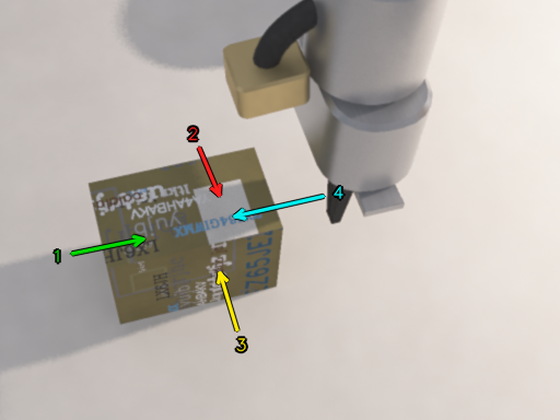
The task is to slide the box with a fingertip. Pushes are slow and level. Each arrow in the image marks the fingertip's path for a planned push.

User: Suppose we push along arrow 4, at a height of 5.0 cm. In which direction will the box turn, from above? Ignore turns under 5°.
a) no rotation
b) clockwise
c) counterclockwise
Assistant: a
